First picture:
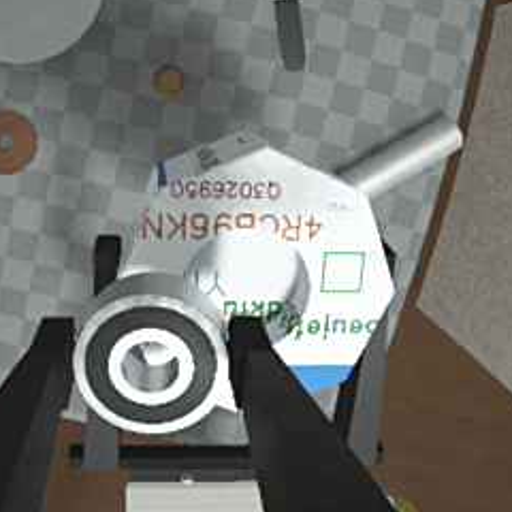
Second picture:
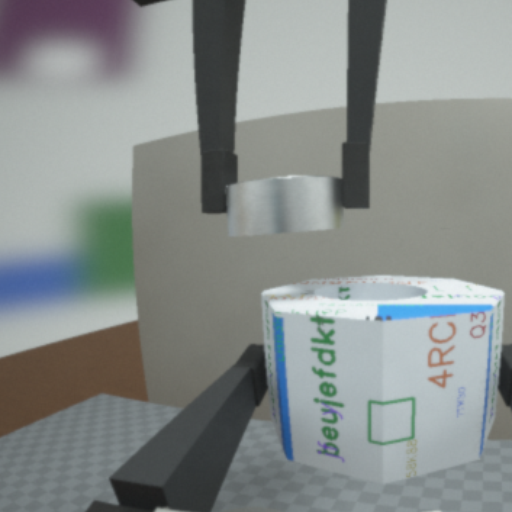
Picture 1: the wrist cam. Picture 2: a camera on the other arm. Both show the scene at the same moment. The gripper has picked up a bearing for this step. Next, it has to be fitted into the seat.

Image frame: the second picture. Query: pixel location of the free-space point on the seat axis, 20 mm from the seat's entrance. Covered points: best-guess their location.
(370, 230)
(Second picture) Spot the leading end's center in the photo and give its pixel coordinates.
(286, 231)
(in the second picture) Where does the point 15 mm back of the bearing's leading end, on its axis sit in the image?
(284, 184)
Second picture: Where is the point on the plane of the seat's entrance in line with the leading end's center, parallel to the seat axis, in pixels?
(288, 293)
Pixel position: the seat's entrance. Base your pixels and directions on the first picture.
(246, 292)
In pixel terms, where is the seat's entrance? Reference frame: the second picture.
(371, 290)
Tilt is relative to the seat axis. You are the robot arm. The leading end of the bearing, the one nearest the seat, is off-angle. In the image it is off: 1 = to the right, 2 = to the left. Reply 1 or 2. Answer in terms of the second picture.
1
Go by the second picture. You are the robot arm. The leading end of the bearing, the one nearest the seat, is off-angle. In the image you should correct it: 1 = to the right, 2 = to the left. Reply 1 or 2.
2
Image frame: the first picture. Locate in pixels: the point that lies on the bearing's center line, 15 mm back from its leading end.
(150, 366)
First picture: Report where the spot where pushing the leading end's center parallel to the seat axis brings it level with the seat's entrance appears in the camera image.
(153, 311)
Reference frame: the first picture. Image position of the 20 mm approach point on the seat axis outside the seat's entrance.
(257, 318)
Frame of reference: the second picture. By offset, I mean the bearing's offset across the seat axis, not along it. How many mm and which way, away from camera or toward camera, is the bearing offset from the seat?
2.5 mm toward the camera.
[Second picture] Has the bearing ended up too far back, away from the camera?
No
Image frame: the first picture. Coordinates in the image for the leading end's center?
(153, 340)
